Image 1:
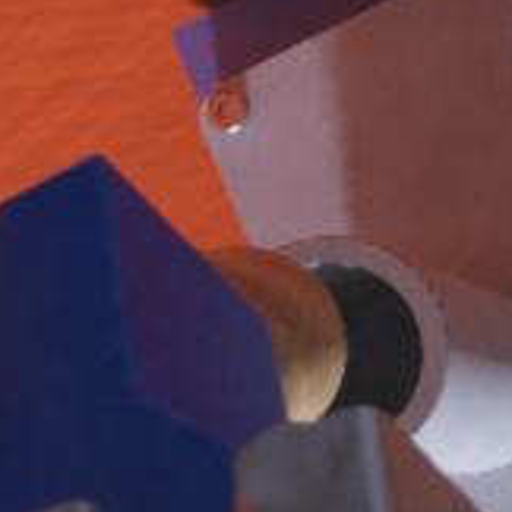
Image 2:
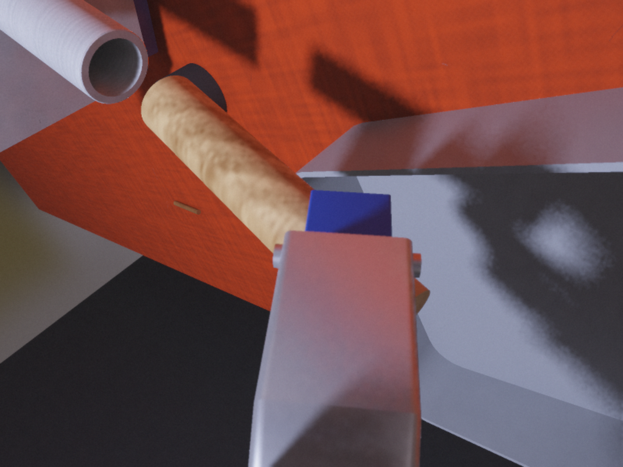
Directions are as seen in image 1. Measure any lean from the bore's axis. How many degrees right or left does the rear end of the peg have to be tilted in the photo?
2° left.
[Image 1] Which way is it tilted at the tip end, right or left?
left
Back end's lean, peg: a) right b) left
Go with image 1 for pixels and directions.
a
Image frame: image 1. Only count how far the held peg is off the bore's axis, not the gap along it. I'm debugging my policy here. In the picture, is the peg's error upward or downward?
Downward
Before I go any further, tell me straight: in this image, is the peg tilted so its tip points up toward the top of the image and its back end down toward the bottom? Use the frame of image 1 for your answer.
Yes
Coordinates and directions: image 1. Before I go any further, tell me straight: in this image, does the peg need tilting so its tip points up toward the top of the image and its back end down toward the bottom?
No
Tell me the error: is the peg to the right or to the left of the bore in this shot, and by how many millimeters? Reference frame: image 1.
To the left, 0.9 millimeters
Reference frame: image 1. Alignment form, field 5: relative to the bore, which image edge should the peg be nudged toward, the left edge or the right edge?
Right edge
